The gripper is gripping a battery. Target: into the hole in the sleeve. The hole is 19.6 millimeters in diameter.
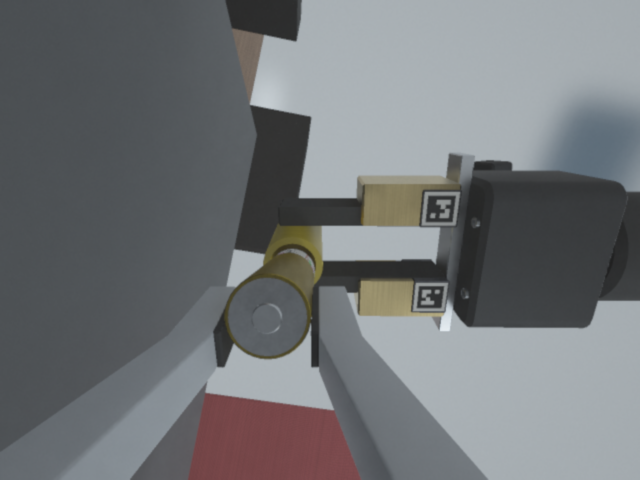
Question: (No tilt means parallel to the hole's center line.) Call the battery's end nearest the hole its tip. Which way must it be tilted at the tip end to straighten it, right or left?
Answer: left
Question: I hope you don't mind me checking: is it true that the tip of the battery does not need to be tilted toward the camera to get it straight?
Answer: No
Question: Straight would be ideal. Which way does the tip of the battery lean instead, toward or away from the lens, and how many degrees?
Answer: Away from the lens, 16°
